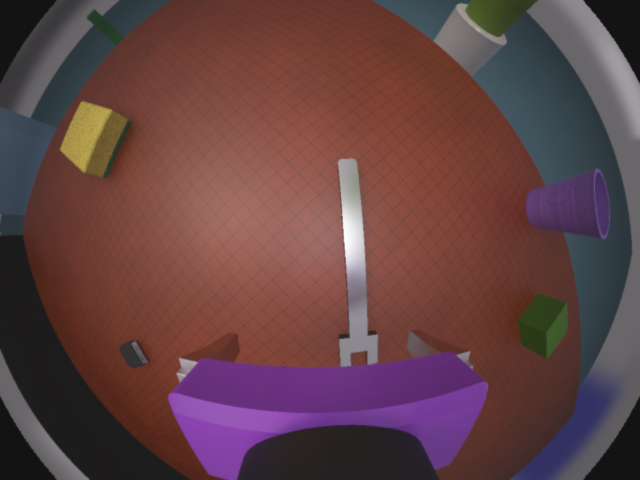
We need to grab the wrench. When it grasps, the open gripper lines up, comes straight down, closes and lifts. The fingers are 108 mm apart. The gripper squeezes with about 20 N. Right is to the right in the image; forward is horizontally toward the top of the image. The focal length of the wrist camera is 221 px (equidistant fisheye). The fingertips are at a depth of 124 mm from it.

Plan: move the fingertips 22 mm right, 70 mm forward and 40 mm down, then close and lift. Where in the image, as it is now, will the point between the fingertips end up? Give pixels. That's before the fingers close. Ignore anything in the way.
(353, 230)

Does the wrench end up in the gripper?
Yes
